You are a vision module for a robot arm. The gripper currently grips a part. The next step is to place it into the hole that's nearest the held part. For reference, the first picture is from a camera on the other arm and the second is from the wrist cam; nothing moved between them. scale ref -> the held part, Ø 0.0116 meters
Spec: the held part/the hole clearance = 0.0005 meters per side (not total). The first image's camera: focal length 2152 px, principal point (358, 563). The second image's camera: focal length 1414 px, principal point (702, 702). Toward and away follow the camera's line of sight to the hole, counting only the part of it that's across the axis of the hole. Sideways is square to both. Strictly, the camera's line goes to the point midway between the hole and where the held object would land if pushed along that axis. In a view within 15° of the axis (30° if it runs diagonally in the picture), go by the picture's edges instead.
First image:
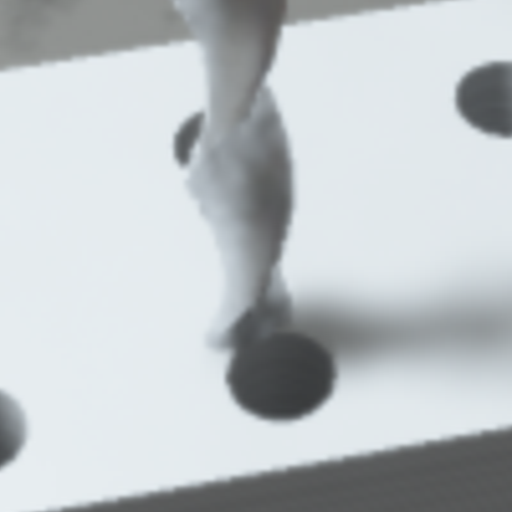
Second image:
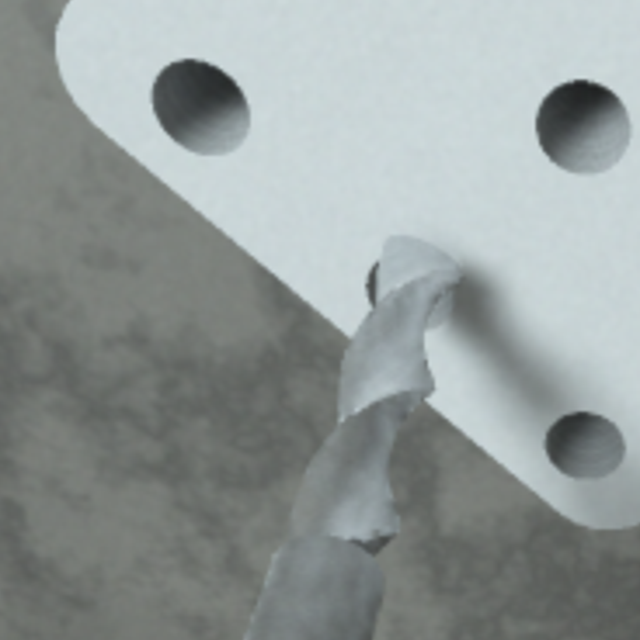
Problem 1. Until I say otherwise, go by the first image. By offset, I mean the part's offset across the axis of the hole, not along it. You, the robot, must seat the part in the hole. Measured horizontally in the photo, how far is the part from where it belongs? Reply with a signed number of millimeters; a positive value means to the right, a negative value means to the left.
-3.3 mm
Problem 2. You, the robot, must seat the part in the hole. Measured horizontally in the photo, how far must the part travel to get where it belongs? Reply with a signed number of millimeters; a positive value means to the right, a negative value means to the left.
+3.3 mm
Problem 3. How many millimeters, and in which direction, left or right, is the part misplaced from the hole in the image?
3.3 mm, left
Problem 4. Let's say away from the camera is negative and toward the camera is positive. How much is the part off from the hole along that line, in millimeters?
-6.0 mm
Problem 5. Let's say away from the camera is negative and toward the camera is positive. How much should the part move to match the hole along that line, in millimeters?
+6.0 mm
